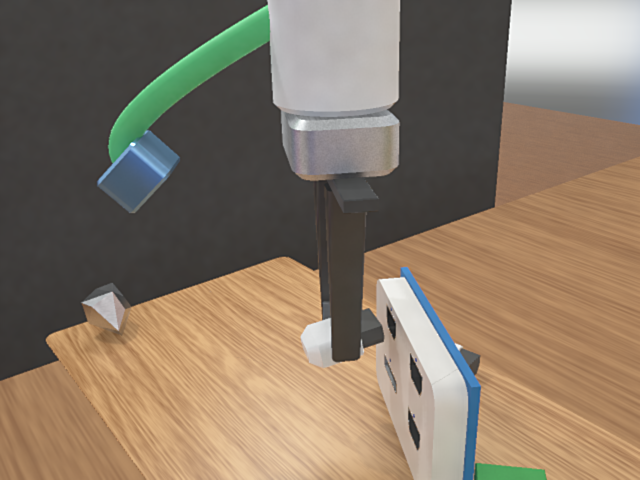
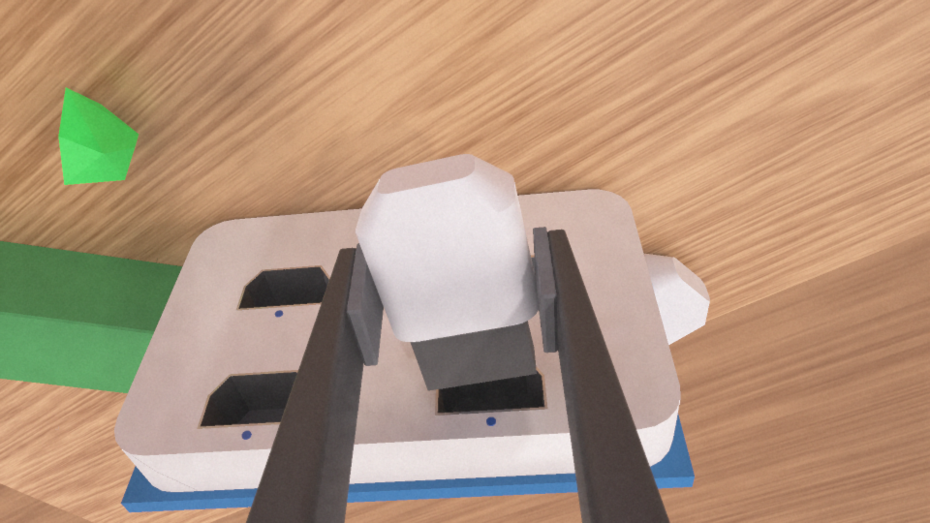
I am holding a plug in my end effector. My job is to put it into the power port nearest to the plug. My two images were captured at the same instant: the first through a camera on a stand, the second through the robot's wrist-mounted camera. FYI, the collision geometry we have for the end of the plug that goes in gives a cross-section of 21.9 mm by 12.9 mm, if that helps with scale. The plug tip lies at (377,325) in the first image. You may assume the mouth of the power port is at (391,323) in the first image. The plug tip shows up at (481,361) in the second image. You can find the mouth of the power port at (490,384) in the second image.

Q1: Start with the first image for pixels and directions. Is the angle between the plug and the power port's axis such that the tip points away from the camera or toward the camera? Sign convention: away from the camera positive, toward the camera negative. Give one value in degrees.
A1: +1.0
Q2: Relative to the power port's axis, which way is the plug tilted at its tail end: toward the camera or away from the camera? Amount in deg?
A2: Toward, 1.0°
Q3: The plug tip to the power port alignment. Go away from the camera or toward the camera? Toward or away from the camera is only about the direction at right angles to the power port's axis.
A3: Away
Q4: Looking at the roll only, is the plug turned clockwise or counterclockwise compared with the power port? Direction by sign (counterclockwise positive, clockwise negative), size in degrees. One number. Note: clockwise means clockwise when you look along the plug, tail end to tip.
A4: +0.7
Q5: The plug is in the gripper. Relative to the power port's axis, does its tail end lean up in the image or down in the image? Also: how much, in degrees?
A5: Down, 12.5°
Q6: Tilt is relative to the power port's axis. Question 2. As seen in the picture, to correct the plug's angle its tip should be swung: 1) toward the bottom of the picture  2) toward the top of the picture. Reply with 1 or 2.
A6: 1
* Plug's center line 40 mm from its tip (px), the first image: (310,347)
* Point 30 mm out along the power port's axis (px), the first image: (339,328)
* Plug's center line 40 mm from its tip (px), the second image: (431,191)
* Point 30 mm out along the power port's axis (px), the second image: (476,286)
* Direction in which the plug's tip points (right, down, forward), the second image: [0.24, 0.81, 0.53]
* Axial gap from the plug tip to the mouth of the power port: 0.8 cm
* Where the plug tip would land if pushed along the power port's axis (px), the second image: (485,384)
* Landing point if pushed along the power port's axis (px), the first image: (391,324)
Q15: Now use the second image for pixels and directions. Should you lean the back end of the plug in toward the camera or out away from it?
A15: toward
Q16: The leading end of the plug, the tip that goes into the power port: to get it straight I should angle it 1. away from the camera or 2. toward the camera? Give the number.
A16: 1
